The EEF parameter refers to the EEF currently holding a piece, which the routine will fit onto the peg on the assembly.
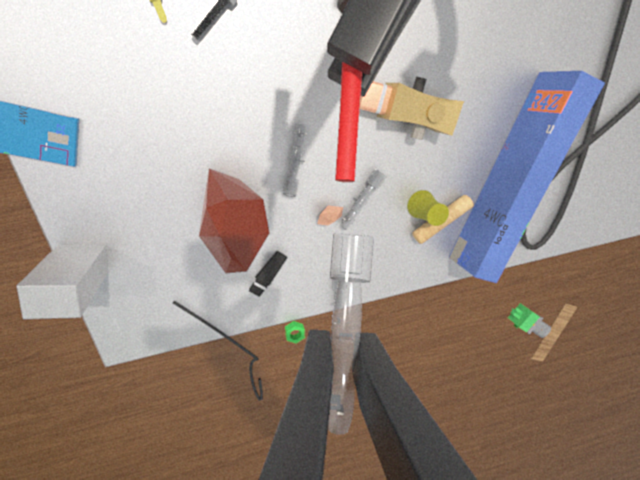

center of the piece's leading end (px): [353, 234]
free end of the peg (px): [344, 180]
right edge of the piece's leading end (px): [374, 236]
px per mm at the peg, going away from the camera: 0.7
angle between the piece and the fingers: 78.4°
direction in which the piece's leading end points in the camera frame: [0.08, -1.00, -0.02]
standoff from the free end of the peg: 14.1 mm
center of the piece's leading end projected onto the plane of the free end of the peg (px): [356, 182]

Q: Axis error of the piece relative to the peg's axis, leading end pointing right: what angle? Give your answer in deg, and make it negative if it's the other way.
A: 0.9

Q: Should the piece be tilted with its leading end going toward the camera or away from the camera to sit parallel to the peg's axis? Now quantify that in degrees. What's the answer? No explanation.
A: away, 2.5°
